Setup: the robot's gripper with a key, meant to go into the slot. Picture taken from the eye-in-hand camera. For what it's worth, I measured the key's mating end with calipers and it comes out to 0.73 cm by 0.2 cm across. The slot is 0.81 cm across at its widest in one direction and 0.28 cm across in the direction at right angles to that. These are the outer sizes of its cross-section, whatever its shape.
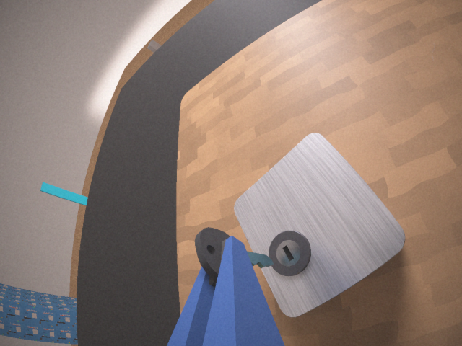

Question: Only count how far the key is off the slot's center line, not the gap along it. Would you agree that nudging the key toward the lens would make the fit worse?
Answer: No
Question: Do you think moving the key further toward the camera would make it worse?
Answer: No
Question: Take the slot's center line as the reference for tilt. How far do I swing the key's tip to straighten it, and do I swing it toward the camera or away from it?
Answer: 2°, away from the camera
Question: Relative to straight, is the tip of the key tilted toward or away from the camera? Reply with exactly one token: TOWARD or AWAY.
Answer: TOWARD
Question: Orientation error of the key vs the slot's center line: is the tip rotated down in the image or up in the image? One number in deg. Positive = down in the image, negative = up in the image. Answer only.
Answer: 5
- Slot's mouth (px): (288, 253)
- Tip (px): (271, 263)
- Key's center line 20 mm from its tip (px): (245, 259)
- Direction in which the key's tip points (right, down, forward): [0.65, 0.40, 0.64]
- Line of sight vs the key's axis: 33°
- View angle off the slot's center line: 26°
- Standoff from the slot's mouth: 6.5 mm
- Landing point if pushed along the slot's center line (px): (277, 262)
